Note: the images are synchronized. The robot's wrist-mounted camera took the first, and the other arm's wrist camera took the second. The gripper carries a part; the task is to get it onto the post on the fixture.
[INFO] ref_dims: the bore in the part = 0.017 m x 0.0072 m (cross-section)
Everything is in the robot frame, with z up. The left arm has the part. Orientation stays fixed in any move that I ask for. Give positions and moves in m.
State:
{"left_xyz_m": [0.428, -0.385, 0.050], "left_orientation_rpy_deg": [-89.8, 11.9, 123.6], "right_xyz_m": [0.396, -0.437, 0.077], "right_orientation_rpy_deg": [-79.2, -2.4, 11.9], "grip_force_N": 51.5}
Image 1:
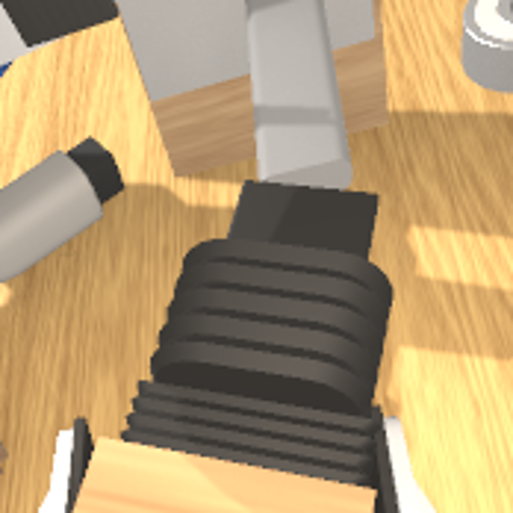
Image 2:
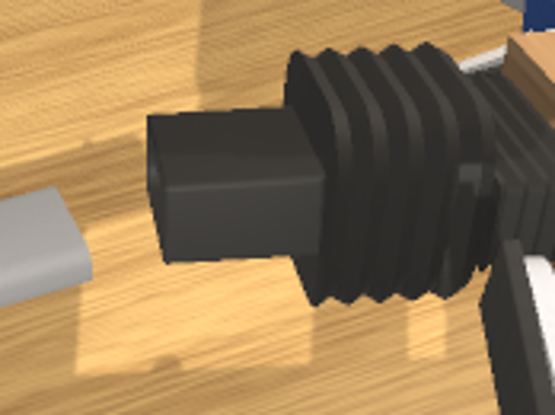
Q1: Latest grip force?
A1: 51.5 N

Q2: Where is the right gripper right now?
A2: [0.396, -0.437, 0.077]
